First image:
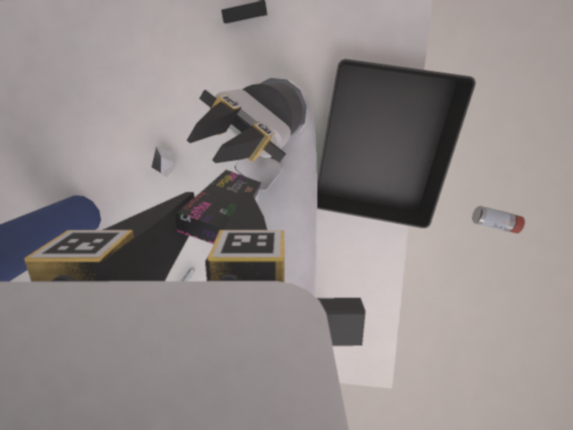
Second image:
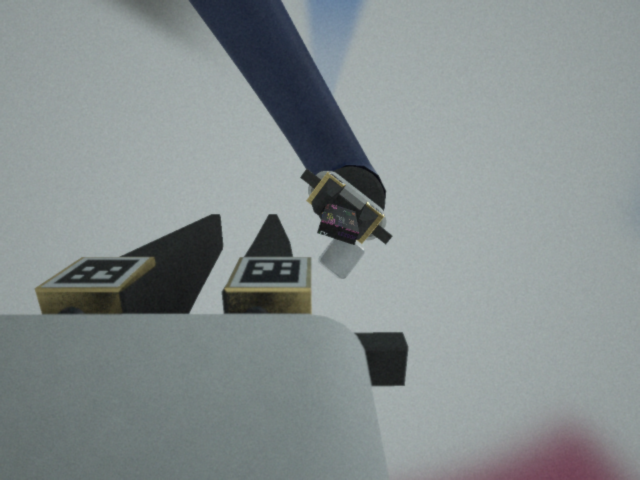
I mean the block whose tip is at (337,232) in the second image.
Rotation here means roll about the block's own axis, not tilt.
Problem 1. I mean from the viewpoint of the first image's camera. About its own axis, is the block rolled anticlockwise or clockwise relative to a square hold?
clockwise
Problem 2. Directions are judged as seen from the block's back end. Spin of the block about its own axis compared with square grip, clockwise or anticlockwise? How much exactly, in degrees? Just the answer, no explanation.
20° clockwise
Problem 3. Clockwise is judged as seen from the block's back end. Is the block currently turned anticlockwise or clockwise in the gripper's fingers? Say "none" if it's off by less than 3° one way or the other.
clockwise
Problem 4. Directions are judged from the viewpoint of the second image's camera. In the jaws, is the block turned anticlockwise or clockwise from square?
anticlockwise
